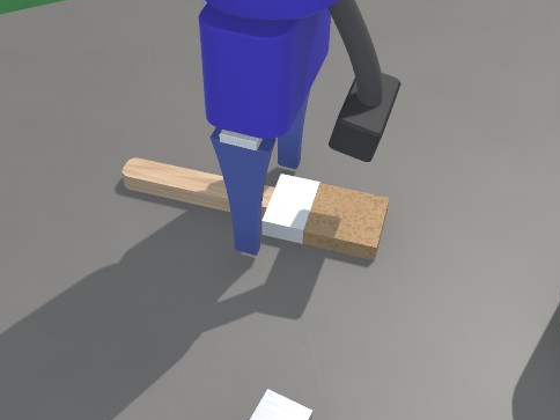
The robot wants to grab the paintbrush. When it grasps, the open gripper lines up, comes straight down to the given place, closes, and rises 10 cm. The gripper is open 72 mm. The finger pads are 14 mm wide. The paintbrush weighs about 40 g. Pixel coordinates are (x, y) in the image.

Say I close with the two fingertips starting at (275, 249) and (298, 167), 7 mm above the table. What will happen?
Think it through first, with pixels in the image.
Way in: clear.
The fingers overlap it by 6 mm from their tips.
Width at the pads: 42 mm
Once gripped, the pads press on it head-on.
Weight: about 40 g
Center of mass: (272, 204), 9 mm horizontally from the middle of where it's gripped
The pads can hold that.
Answer: It's held firmly, and lifts cleanly.
